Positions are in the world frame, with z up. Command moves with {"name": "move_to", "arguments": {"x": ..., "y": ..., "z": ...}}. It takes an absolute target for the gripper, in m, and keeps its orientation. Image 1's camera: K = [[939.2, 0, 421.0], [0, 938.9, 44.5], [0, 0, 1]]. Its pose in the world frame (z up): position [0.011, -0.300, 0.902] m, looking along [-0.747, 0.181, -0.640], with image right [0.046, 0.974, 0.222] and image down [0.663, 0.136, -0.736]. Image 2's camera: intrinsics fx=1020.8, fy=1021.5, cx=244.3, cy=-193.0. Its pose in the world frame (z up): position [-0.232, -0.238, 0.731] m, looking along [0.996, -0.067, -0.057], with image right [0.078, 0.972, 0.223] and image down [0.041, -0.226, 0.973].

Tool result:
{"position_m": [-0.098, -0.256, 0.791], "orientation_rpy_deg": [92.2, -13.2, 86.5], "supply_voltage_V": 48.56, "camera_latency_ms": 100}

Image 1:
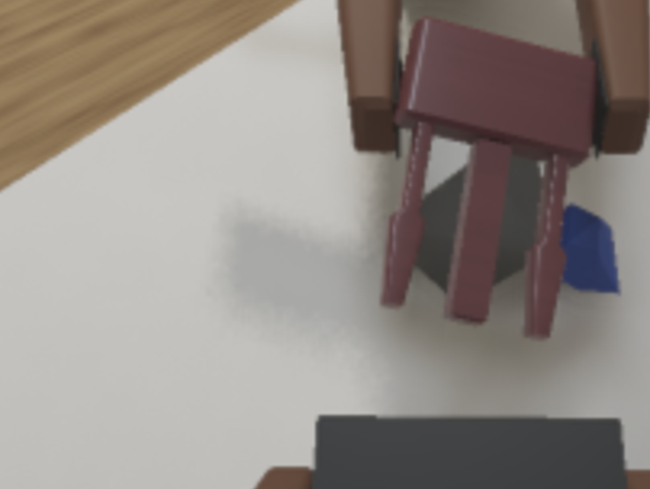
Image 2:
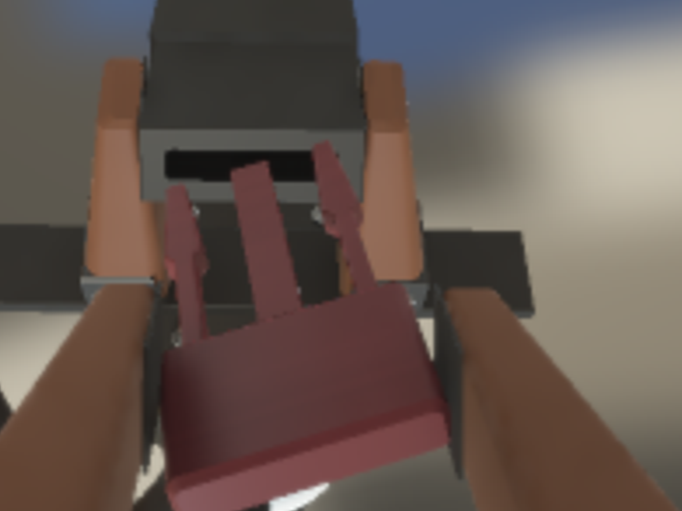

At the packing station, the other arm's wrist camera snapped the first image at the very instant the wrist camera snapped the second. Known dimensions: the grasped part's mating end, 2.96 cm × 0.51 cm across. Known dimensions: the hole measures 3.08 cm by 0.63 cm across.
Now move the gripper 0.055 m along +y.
{"name": "move_to", "arguments": {"x": -0.098, "y": -0.201, "z": 0.791}}

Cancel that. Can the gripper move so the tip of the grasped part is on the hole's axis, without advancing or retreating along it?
{"name": "move_to", "arguments": {"x": -0.095, "y": -0.258, "z": 0.800}}
